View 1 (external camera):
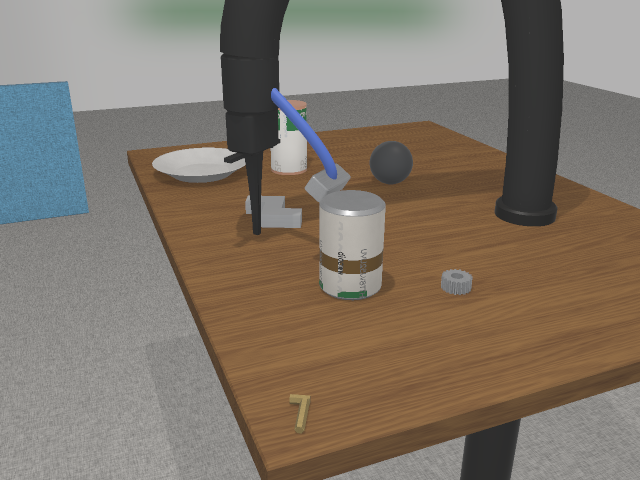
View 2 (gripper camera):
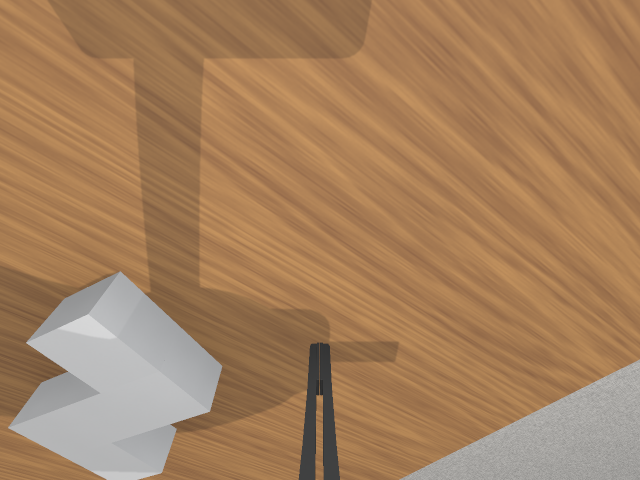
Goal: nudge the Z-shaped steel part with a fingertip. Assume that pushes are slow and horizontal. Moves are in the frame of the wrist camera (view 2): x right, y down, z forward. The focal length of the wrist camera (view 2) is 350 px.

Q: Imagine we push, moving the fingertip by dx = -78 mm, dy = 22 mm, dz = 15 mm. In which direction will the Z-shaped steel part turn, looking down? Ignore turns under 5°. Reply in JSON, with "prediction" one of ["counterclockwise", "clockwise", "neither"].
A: {"prediction": "neither"}

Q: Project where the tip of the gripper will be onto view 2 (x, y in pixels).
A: (125, 392)

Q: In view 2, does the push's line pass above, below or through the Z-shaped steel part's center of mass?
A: Through it
